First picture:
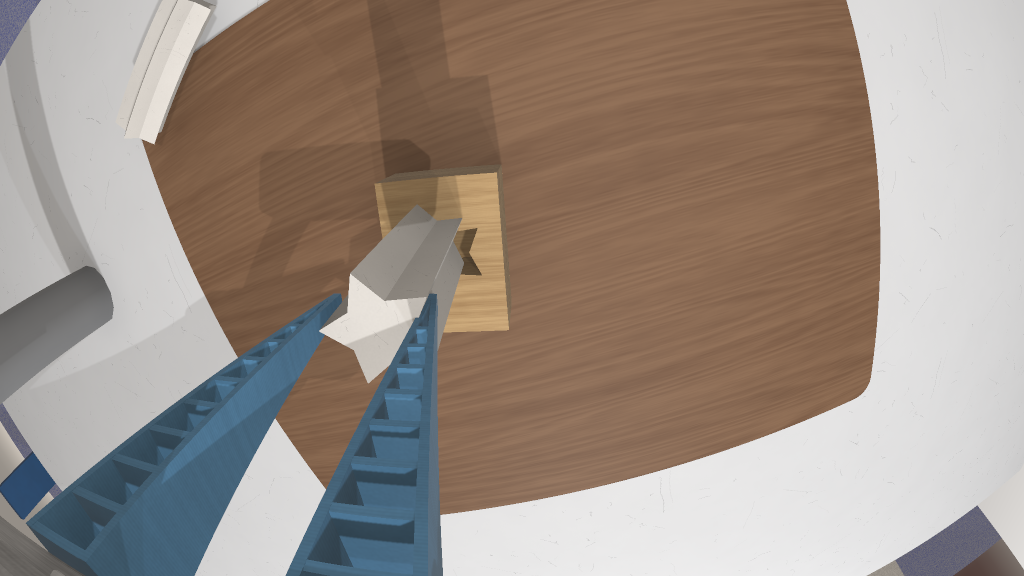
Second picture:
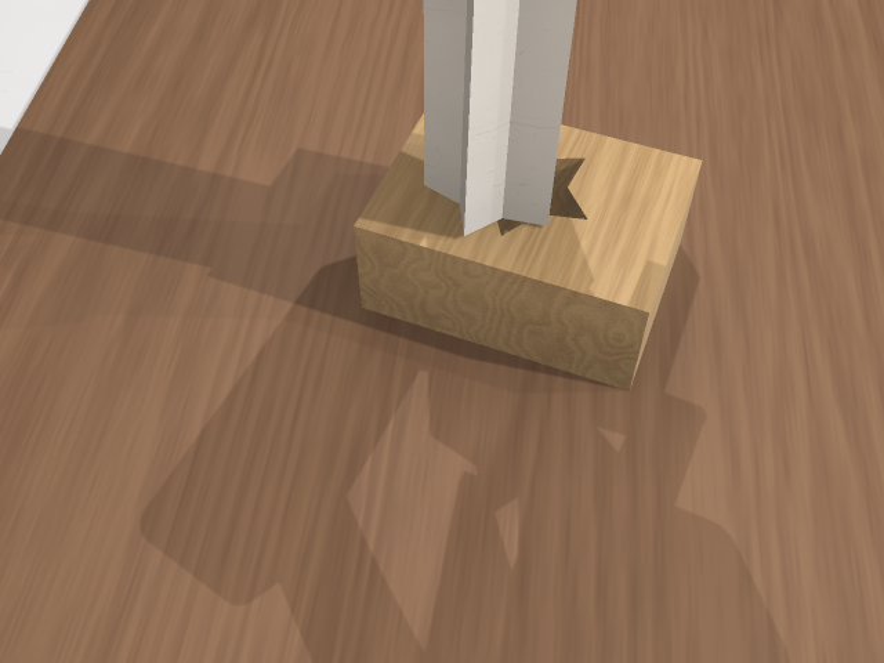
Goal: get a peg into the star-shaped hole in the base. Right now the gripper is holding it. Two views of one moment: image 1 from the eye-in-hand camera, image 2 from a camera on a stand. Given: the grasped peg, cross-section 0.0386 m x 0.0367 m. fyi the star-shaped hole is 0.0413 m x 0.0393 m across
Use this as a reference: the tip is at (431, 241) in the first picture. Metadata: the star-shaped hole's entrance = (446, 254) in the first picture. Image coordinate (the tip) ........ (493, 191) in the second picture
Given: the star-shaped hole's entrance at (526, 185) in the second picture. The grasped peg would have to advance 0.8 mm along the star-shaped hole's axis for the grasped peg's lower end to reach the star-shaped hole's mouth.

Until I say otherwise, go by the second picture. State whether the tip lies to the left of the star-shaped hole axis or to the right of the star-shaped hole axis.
Left
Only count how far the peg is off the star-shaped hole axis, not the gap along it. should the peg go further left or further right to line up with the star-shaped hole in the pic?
further right
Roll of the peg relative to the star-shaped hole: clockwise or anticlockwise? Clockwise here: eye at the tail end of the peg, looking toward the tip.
Clockwise
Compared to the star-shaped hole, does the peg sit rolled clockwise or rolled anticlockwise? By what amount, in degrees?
4 deg clockwise
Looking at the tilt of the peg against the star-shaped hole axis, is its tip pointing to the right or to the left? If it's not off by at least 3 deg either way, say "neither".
neither
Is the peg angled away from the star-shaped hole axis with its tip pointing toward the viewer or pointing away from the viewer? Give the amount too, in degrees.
2 deg toward
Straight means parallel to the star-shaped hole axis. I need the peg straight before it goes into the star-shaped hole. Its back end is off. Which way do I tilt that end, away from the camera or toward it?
Toward the camera.
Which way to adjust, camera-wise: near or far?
Far.
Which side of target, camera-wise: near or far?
Near.
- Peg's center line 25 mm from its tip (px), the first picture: (422, 256)
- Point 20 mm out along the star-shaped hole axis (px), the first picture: (438, 267)
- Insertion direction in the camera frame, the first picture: [0.04, -0.38, 0.92]
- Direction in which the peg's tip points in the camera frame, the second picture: [-0.01, 0.64, 0.77]
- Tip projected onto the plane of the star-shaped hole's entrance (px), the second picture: (493, 193)
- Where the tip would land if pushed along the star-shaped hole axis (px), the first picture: (431, 240)
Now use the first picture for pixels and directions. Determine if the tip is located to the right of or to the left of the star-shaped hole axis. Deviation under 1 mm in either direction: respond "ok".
Left
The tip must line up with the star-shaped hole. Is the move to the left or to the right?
Right
